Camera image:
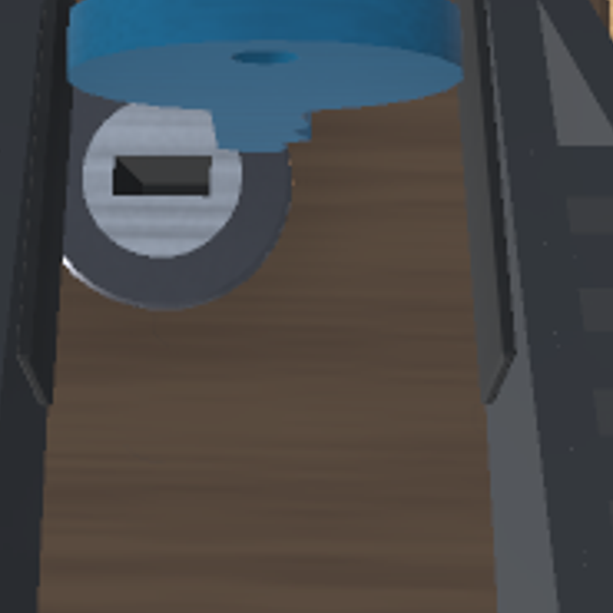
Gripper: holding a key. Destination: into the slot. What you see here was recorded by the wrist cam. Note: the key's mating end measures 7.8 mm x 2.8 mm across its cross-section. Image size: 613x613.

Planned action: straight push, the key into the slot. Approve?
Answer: No. Move the key 8.9 mm to the left and 3.1 mm toward the bottom of the picture. Then slide it straight in.
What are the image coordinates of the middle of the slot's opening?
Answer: [162, 175]
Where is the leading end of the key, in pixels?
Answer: [264, 136]
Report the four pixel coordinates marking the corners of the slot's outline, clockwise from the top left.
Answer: [114, 154], [211, 156], [210, 196], [112, 195]
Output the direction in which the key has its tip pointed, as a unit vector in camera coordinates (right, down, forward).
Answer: [0.00, 0.27, 0.96]
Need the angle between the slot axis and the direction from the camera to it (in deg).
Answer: 7.7 degrees
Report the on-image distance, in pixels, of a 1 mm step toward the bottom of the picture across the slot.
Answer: 11.6
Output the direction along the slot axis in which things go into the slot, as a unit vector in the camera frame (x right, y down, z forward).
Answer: [0.03, 0.25, 0.97]
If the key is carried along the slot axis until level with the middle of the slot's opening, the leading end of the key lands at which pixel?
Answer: [264, 139]
